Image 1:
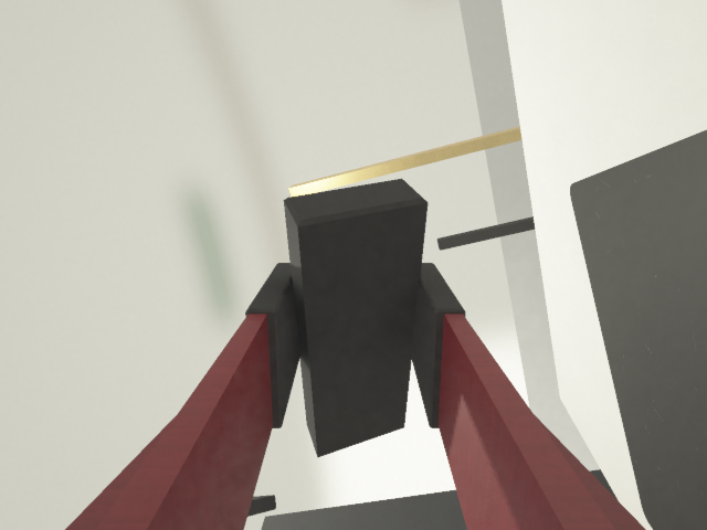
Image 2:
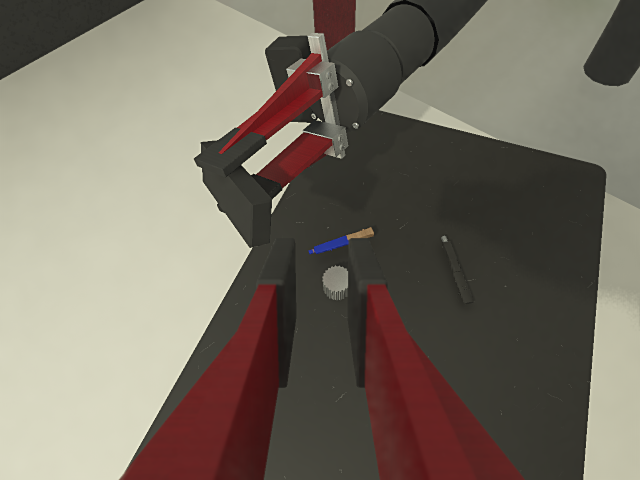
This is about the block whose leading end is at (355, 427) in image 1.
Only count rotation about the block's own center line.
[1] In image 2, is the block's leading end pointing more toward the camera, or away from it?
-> Toward
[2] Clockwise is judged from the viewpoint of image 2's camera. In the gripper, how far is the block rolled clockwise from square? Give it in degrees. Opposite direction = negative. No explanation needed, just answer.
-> 21
